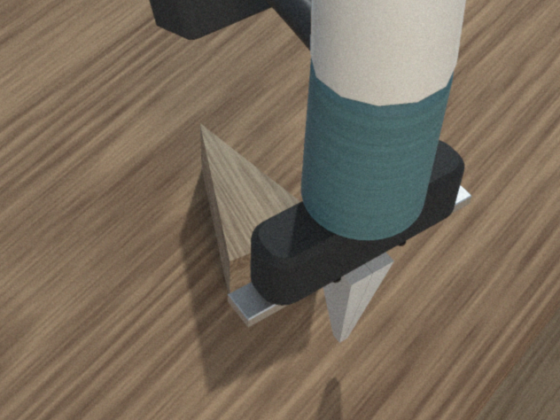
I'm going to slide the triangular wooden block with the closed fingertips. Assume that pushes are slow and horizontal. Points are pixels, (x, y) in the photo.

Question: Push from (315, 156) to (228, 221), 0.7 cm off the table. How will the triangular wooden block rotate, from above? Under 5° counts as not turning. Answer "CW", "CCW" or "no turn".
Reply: CCW
